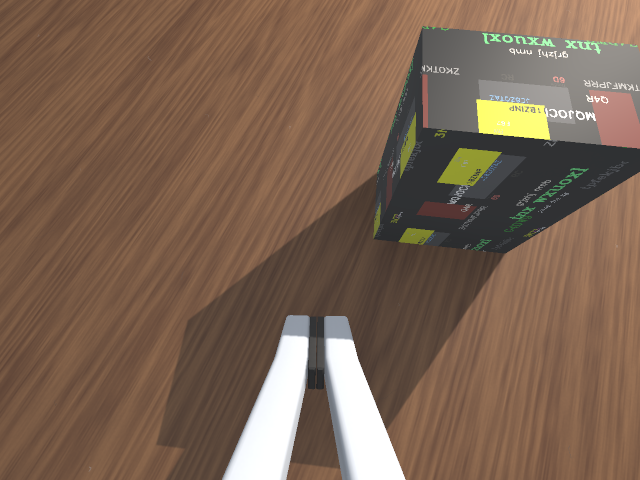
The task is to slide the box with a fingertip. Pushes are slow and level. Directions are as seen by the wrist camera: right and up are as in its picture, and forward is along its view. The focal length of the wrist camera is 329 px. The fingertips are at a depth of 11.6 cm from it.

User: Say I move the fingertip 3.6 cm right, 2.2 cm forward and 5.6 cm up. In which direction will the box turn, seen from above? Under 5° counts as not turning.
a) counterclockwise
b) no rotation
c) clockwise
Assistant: c

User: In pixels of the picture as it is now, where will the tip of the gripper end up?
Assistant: [403, 179]

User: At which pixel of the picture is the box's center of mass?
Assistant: [473, 165]

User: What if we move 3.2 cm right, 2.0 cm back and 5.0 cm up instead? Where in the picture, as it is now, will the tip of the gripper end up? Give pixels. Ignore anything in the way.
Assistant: [426, 173]
